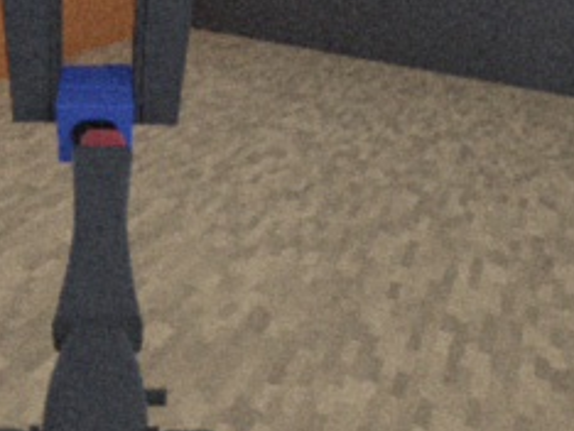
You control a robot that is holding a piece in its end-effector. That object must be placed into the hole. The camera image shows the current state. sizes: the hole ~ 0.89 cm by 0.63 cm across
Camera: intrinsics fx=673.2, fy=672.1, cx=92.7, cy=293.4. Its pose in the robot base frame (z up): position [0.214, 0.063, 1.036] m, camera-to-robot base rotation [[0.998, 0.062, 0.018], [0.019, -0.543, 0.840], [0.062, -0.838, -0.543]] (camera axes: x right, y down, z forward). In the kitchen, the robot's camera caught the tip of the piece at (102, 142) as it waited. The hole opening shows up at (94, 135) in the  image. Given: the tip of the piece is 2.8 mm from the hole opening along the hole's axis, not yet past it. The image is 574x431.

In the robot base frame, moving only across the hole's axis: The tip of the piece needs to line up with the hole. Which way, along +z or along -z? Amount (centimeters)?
0.00 cm

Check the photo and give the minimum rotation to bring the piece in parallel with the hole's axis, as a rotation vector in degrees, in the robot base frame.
[0, 0, 0]

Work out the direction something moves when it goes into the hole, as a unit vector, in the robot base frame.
[0.00, 1.00, 0.06]

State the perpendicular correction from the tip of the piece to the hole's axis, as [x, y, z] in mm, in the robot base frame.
[-1.5, 0.0, 0.0]

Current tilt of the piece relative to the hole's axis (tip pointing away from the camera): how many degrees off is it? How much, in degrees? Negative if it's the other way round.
0

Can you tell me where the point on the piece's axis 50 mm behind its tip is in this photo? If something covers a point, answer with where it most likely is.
(97, 320)

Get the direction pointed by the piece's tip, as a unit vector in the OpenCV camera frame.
[0.02, -0.59, 0.80]

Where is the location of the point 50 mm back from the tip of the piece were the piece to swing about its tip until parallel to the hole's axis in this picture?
(97, 320)

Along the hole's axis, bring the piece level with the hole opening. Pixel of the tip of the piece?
(102, 136)
